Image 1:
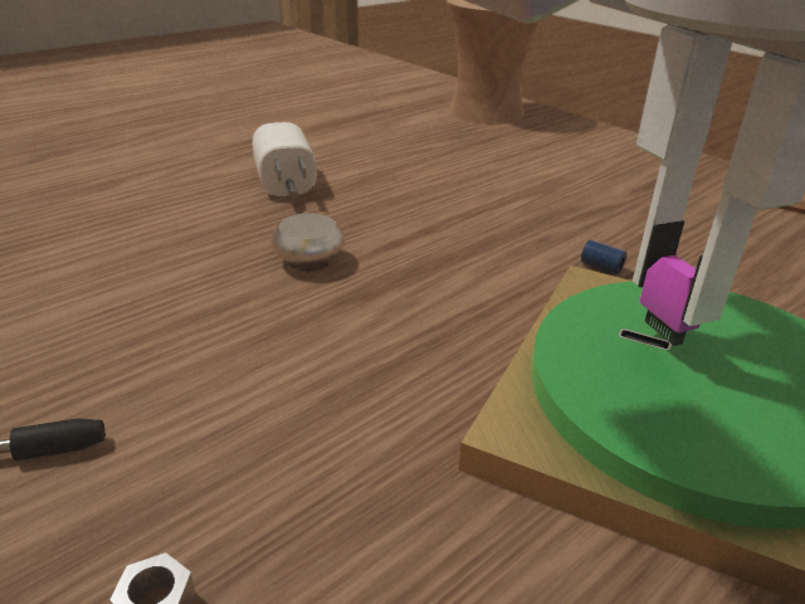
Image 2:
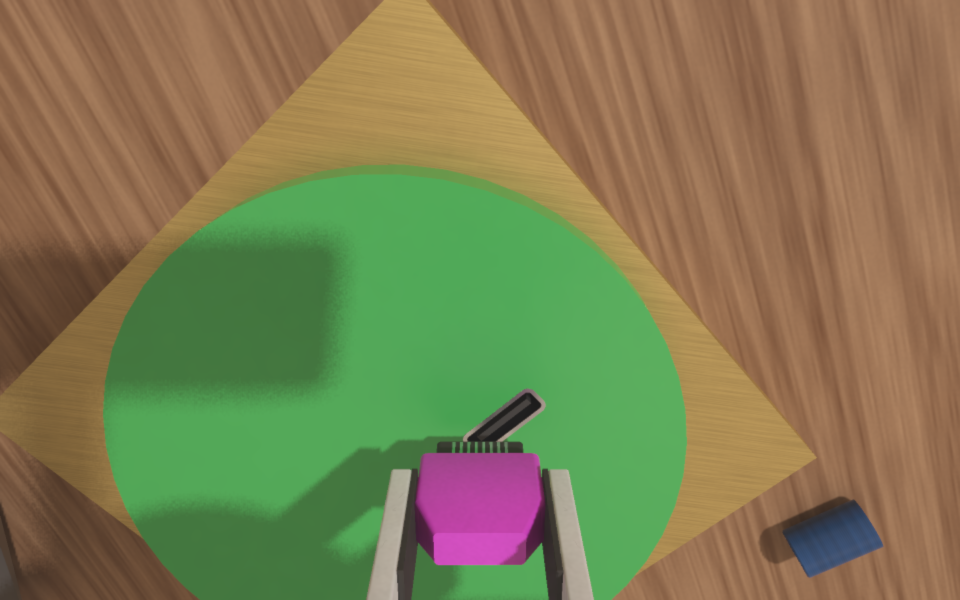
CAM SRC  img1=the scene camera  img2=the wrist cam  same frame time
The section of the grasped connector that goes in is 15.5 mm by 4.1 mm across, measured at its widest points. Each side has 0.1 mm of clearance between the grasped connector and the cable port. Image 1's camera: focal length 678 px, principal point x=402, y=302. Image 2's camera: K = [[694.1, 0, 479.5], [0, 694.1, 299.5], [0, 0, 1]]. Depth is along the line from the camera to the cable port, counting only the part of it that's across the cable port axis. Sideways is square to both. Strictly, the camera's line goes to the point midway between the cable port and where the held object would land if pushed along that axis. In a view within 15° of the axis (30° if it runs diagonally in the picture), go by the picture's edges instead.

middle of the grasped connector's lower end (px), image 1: x=663, y=332
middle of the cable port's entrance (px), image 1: x=644, y=339
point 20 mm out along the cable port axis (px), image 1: x=658, y=289
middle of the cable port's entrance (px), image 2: x=503, y=422
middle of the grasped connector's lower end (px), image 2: x=479, y=450
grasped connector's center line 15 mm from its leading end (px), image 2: x=479, y=503
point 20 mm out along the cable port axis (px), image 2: x=506, y=488
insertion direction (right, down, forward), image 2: [0.01, -0.37, 0.93]
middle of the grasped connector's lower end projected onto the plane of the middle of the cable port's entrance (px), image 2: x=480, y=434
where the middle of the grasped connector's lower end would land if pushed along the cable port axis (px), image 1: x=659, y=345
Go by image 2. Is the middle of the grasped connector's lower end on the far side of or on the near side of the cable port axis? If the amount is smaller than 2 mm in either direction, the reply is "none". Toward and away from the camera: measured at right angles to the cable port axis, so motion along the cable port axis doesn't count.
far side
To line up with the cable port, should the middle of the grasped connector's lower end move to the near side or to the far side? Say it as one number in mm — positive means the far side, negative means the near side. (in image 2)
-3
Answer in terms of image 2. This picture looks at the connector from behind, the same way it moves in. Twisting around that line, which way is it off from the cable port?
Clockwise.
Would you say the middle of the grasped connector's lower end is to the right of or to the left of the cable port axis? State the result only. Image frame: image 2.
left
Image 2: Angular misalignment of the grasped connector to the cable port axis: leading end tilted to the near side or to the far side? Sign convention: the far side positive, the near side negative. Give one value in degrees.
0
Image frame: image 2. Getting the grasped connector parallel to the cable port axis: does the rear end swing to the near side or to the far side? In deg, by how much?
0°
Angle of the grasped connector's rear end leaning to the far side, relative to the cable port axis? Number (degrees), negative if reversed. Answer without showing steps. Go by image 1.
1
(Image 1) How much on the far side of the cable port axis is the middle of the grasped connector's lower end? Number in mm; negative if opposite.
-1
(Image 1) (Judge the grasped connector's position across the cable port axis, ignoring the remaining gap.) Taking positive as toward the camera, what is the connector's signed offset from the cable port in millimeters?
+1 mm
